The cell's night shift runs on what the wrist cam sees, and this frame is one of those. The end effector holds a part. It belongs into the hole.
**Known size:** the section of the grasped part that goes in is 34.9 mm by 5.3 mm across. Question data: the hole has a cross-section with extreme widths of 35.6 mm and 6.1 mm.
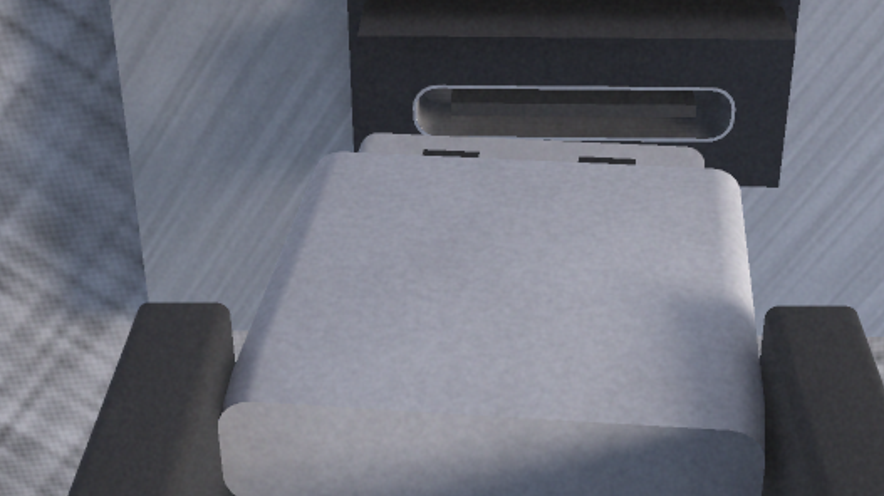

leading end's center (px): [530, 161]
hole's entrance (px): [573, 113]
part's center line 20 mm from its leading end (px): [515, 267]
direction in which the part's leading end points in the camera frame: [0.09, -0.48, 0.87]
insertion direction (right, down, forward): [0.01, -0.49, 0.87]
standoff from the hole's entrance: 18.2 mm
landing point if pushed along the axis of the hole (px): [528, 83]

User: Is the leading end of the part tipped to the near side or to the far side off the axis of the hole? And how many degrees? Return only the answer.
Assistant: 1° to the far side

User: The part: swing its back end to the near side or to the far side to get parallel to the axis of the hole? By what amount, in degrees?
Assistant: 1° to the far side

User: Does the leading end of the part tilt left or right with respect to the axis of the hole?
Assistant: right

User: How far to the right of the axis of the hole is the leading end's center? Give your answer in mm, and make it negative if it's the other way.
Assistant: -4.9

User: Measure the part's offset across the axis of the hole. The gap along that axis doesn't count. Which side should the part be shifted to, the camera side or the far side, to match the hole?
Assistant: The far side, 4.2 mm.
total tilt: 5°
